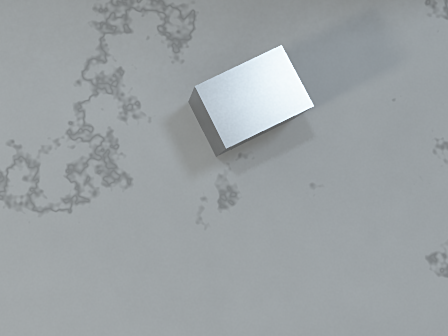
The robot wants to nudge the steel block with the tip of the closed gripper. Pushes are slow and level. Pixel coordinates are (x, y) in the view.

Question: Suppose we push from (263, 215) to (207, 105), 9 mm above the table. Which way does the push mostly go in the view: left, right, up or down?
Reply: up

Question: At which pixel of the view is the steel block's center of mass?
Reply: (247, 103)

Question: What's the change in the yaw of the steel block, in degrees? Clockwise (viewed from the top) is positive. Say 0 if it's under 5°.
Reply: 32
